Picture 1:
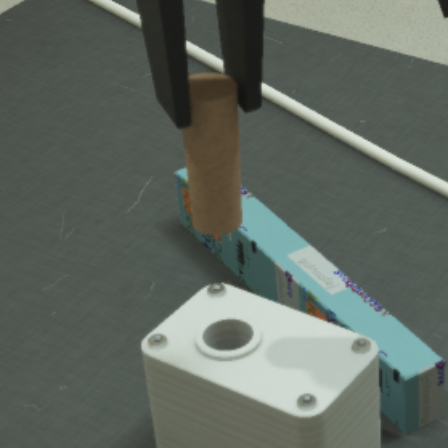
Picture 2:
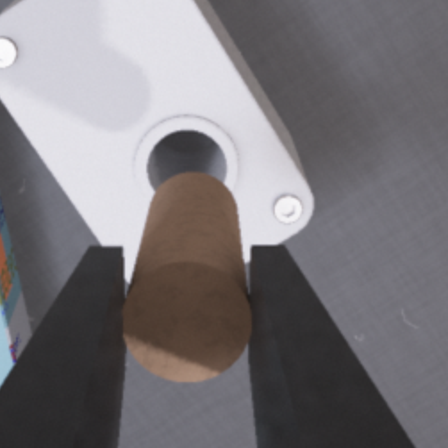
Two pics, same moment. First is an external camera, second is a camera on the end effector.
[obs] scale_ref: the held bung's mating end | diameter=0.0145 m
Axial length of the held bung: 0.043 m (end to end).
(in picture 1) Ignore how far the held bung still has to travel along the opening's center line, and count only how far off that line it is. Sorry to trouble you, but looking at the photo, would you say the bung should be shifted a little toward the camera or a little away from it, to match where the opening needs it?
away
